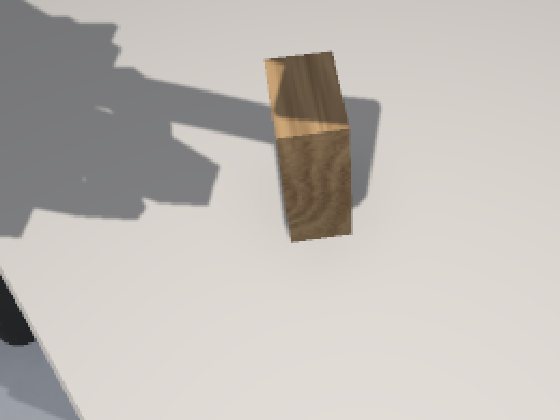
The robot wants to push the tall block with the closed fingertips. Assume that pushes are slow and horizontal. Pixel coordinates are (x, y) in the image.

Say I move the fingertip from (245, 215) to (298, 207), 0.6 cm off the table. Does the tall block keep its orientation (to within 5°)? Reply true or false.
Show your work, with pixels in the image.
In the image, it goes mostly right.
The center of mass is at (310, 151). Projected to the push's height, it's at (314, 193).
The push's line passes below the center of mass.
Pushing right, below the center of mass, turns it counterclockwise.
Answer: false
